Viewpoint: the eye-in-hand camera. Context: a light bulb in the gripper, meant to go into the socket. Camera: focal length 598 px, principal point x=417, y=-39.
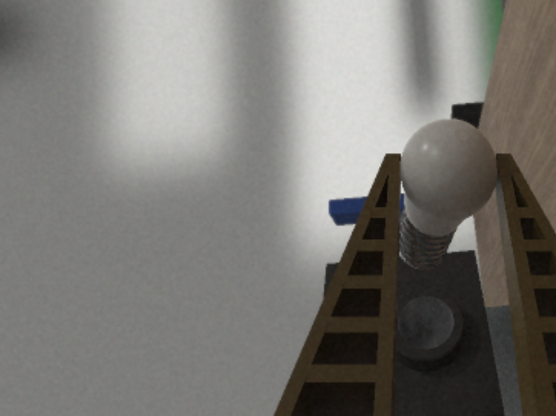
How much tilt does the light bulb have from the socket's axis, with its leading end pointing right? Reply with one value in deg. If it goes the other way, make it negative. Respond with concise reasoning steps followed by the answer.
Leading end at x=419, y=245
30 mm back along its center line: x=449, y=164
If it were straight, that would be at x=413, y=151
The difference has a component of 35.4 px right
At about 4.29 px/mm, that's 35.4 / 4.29 = 8.3 mm
Its rear end leans asin(8.3 / 30) = 16° that way, so its leading end points left
Answer: -16

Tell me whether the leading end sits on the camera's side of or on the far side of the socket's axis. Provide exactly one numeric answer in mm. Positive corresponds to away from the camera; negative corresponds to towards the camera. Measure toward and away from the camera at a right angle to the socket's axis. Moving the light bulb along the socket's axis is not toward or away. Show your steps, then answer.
Leading end at x=419, y=245, socket at x=425, y=321
Gap along the axis ≈ 28.0 mm
Pushed straight in, it lands at x=425, y=321
Its miss has a component of 0.3 px away from the camera
Scale that way ≈ 3.44 px/mm
Offset = 0.3 / 3.44 = 0.1 mm
Answer: 0.1

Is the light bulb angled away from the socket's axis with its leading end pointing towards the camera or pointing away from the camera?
Away
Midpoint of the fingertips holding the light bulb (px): x=447, y=165
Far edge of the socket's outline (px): x=423, y=296
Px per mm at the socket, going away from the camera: 3.4
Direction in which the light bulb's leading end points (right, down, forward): [-0.23, 0.85, 0.48]
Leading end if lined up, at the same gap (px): x=420, y=245
